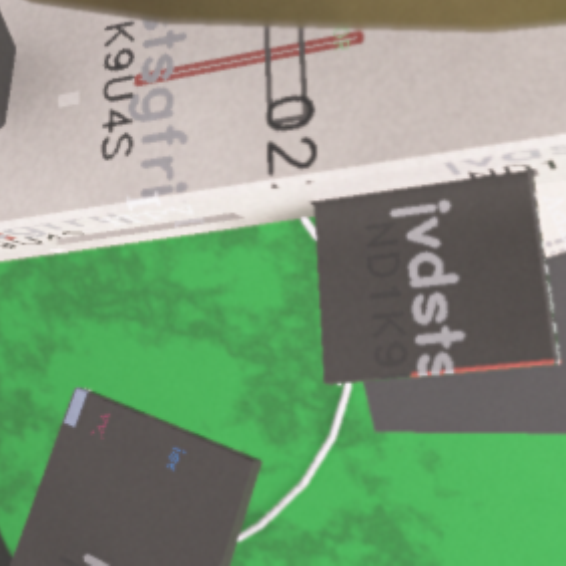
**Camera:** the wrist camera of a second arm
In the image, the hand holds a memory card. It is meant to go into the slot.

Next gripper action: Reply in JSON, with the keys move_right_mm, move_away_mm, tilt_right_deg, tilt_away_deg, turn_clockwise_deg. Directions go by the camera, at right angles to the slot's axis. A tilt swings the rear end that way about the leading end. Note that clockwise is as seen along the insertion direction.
{"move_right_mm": -2.7, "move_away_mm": 1.8, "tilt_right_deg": 19, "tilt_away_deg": -11, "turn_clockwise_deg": 3}
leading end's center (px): (165,421)
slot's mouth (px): (141,229)
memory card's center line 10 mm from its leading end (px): (132,517)
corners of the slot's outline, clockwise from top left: (42,240), (233,212), (245,218), (57,245)
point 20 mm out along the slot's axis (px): (139,408)
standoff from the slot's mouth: 22 mm
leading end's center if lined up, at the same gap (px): (139,424)
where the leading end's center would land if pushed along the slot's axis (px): (165,225)
